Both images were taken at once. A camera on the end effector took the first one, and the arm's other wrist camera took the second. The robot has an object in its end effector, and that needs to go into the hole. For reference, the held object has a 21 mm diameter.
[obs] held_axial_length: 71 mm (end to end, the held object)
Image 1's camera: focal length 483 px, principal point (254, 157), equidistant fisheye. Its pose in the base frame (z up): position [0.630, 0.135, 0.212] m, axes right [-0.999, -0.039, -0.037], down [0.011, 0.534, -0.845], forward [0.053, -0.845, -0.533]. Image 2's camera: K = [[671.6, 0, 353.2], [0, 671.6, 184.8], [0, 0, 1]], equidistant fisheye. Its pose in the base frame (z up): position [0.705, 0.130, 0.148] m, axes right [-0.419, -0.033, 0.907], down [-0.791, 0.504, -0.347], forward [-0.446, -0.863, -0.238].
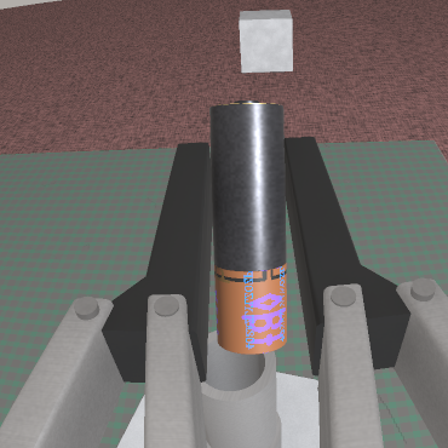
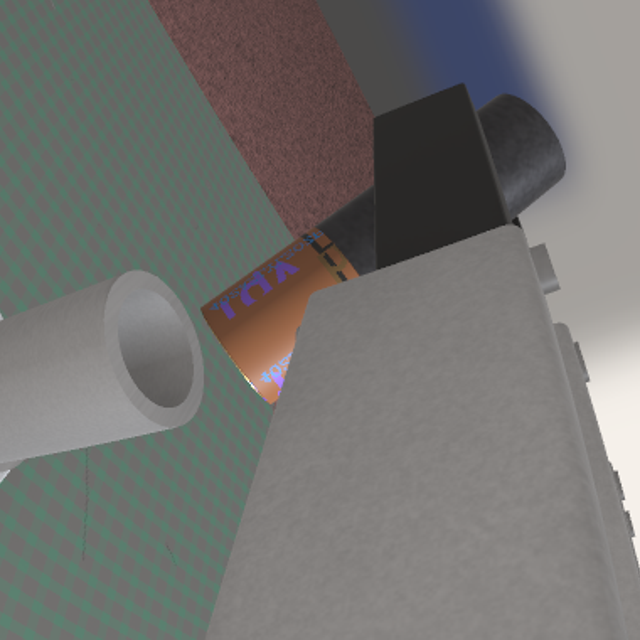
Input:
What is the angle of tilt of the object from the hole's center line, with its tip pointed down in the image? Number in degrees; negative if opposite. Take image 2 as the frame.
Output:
18
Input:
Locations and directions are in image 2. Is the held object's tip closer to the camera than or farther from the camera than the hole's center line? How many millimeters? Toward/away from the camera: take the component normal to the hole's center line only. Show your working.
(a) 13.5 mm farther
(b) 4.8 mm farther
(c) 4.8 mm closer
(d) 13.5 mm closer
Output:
Image 2: tip at (234, 357), hole at (157, 347)
Image 1: tip at (252, 340), hole at (231, 362)
Let g be the gap along the axis, d the offset away from image 2's camera, and s the offset downward in image 2
s ≈ 5.4 mm
In image 2 it looks 12.2 mm out along the axis: 0.83 g + 0.56 d - 0.02 s = 12.2
In image 1 it looks 7.2 mm across the axis (right is positive): 0.74 d + 0.68 s = 7.2
Solving: g = 11.6 mm, d = 4.8 mm
=> b
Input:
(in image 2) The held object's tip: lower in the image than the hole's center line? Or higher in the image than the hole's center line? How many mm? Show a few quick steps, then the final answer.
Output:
Tip at (234, 357), hole at (157, 347)
Gap along the axis ≈ 11.7 mm
Pushed straight in, it lands at (180, 372)
Its miss has a component of 30.0 px down in the image
Scale that way ≈ 5.55 px/mm
Offset = 30.0 / 5.55 = 5.4 mm
=> lower, 5.4 mm
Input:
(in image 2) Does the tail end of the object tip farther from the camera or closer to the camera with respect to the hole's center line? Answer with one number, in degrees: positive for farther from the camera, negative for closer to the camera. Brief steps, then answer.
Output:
If it were straight, the object would be seen about 62° from end-on
It's seen about 86° from end-on
Its tail end leans 86 - 62 = 24° farther from the camera, so its tip points closer to the camera
=> 24
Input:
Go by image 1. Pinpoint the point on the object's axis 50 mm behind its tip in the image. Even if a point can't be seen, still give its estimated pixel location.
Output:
(248, 176)
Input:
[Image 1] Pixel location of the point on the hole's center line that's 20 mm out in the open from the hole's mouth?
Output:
(226, 325)
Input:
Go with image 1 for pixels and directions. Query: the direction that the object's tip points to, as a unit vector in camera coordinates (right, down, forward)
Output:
[0.02, 1.00, 0.03]
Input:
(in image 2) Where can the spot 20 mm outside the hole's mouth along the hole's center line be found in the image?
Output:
(253, 317)
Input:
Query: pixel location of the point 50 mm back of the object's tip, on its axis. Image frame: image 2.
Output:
(453, 195)
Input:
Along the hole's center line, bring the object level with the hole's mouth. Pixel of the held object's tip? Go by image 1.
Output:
(253, 361)
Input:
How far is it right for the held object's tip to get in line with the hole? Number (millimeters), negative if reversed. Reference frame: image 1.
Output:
-7.2
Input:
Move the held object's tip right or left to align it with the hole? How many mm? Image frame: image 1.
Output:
left, 7.2 mm
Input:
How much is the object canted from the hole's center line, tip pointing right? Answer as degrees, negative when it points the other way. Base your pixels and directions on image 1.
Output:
-3
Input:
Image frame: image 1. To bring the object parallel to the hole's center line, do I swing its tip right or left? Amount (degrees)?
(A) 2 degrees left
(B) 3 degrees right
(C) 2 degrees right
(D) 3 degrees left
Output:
B
